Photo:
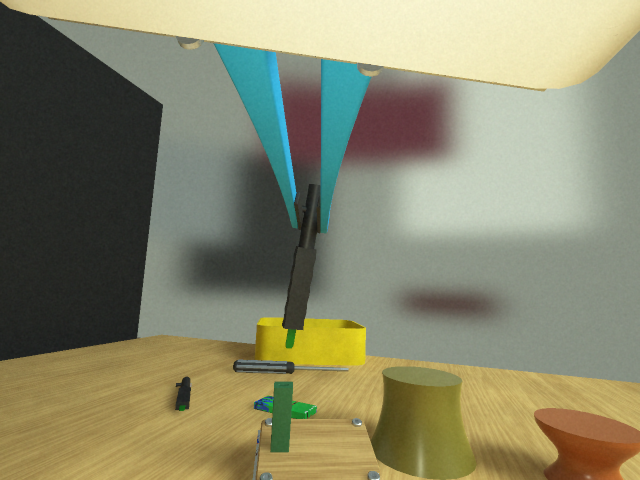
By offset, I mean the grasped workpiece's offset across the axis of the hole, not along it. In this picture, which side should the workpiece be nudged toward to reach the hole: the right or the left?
It should be nudged toward the left.
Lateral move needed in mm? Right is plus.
-1.7 mm
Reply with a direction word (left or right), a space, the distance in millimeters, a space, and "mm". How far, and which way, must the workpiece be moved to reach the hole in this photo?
left 1.7 mm
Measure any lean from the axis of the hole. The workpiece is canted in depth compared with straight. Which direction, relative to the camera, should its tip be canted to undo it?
Away from the camera
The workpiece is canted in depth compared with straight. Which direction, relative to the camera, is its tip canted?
Toward the camera
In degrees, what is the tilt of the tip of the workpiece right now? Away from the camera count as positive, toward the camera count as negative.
-4°
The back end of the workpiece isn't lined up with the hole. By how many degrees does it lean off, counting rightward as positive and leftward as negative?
+6°
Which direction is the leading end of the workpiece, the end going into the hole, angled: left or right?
left
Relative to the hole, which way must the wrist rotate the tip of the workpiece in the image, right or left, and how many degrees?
Right, 6 degrees
